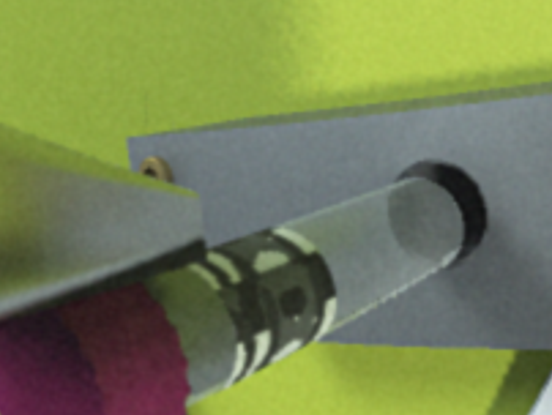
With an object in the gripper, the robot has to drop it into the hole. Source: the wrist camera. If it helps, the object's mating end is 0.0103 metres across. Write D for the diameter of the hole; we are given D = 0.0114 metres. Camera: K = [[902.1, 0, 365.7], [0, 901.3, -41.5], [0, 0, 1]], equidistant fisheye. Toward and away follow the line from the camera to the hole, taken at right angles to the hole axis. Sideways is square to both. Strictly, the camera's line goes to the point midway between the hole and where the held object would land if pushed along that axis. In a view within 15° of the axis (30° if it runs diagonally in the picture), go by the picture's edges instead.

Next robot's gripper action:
It's lined up and straight, so guide it straight in.
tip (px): x=423, y=223
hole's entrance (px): x=437, y=214
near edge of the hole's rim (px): x=478, y=194
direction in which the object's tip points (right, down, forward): [0.51, 0.03, 0.86]
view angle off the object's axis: 31°
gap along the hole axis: 0.36 cm
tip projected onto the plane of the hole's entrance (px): x=438, y=216
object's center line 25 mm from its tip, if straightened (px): x=284, y=286
